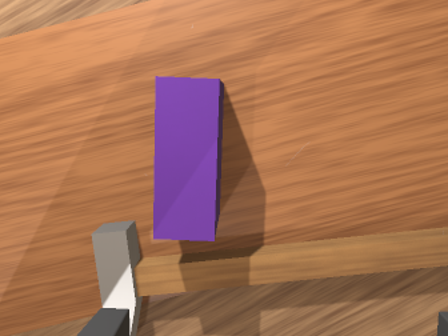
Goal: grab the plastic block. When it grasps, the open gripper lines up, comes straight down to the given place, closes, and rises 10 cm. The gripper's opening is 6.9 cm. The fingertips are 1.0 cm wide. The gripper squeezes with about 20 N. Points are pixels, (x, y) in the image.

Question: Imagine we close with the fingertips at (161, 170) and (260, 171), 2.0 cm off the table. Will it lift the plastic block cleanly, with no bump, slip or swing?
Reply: Yes
